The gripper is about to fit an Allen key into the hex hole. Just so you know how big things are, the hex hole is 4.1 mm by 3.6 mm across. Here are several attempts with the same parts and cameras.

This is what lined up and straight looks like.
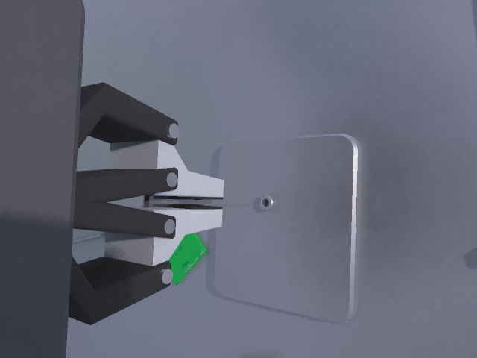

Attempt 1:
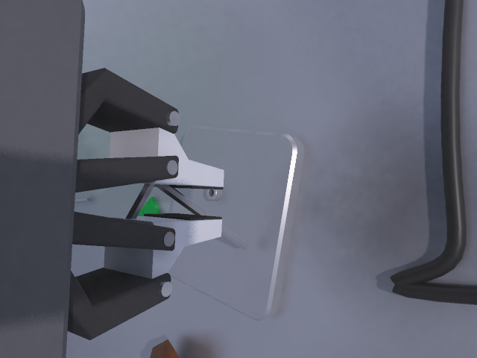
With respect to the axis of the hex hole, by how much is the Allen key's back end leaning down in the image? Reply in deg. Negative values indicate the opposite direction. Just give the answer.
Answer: -26

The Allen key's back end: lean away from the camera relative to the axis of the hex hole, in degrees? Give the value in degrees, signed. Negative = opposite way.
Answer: -6

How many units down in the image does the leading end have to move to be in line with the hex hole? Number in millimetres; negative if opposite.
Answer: -25.1

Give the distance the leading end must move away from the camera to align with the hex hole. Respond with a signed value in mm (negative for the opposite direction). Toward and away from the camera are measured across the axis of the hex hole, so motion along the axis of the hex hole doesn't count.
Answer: 23.9

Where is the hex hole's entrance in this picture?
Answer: (211, 192)

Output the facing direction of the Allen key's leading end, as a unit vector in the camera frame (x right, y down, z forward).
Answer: [0.53, 0.50, 0.68]

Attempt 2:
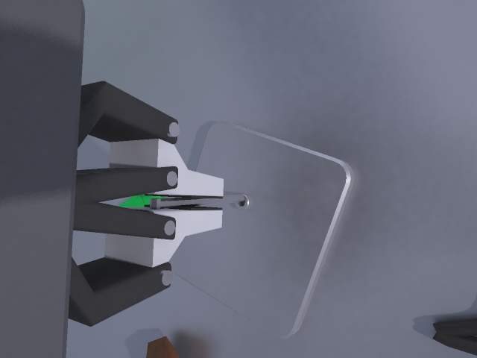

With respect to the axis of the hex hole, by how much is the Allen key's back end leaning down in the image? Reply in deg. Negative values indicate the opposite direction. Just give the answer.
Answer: 1

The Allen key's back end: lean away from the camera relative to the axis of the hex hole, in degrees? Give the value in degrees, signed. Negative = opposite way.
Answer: -2

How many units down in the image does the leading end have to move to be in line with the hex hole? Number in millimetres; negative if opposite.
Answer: 1.8

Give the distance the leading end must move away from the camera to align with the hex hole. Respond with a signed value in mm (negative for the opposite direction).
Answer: 0.7

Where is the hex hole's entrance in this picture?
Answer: (241, 202)

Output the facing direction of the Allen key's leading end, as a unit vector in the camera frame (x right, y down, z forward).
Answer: [0.48, 0.01, 0.88]

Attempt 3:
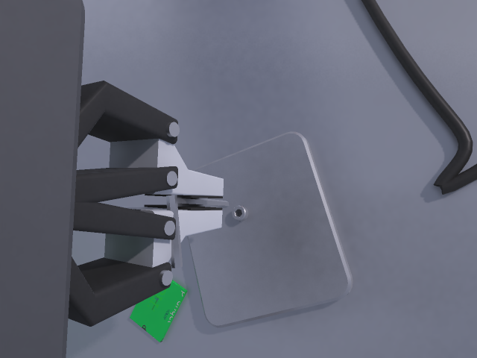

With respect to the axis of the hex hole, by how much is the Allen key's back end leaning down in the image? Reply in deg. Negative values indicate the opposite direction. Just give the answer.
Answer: 3

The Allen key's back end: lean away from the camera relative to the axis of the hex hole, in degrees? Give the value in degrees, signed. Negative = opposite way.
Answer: -9

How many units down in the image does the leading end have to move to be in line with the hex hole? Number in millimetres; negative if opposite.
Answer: 2.8

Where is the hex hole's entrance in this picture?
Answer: (238, 213)

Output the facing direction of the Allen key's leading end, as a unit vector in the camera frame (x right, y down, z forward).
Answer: [0.26, 0.08, 0.96]

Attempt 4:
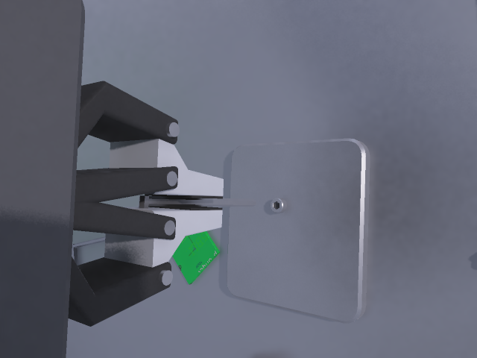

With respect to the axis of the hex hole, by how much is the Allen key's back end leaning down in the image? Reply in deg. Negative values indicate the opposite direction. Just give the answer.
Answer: 0

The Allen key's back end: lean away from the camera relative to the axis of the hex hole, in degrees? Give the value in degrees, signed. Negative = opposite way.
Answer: 3

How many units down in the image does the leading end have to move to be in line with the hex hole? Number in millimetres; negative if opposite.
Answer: 1.1

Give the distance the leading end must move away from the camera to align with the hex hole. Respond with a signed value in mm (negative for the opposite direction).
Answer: 2.3

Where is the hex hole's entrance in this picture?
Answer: (276, 205)

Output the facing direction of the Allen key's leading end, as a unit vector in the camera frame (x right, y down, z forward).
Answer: [0.64, 0.06, 0.77]

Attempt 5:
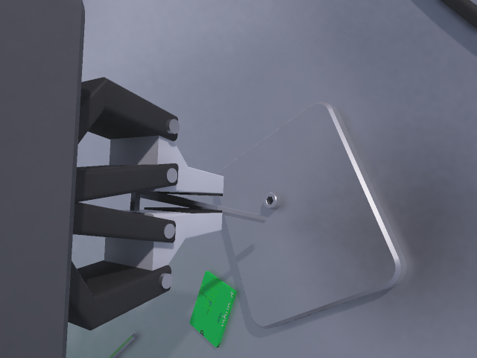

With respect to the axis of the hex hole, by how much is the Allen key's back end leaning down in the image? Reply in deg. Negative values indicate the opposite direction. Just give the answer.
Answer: -5

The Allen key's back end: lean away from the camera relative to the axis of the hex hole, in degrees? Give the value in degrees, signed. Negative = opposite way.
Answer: 9

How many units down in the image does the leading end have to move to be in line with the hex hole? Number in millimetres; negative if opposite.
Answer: -8.7

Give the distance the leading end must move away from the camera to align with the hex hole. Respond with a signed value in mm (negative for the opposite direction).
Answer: 5.0

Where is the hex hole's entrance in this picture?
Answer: (269, 200)

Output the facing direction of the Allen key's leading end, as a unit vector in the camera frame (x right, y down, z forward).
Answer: [0.77, 0.22, 0.60]
